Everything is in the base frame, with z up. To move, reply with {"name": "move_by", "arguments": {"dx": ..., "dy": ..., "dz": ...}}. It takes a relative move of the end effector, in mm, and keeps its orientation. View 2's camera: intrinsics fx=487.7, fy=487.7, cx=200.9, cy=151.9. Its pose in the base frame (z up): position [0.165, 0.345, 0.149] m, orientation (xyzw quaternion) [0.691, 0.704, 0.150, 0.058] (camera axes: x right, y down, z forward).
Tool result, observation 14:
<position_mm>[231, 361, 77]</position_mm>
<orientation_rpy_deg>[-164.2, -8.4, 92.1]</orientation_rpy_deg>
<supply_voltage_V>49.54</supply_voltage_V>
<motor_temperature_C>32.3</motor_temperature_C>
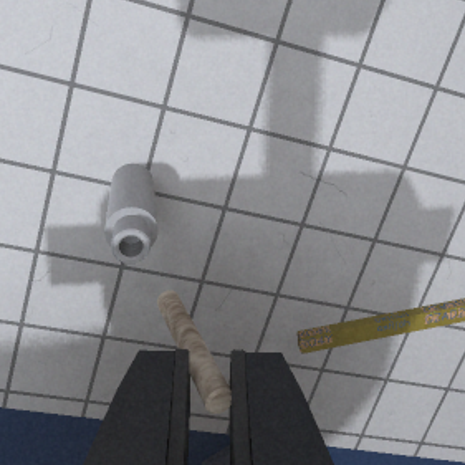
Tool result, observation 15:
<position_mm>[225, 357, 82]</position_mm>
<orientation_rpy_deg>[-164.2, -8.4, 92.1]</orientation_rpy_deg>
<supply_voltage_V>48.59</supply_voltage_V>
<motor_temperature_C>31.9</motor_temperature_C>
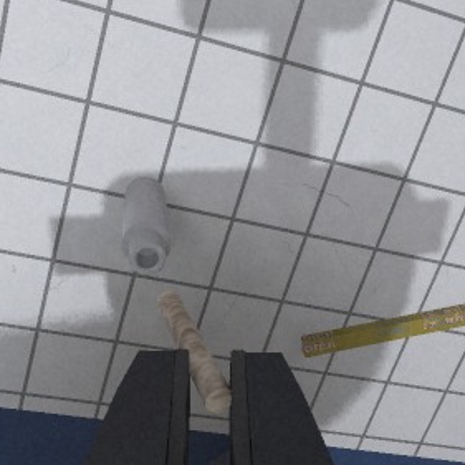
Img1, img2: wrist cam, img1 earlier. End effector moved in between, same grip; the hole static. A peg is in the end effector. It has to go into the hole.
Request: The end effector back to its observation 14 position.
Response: {"name": "move_by", "arguments": {"dx": 6, "dy": 4, "dz": -5}}
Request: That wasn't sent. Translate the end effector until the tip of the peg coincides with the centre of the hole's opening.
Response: {"name": "move_by", "arguments": {"dx": 1, "dy": -4, "dz": -18}}
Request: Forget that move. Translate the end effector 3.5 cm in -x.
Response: {"name": "move_by", "arguments": {"dx": -35, "dy": 0, "dz": 0}}
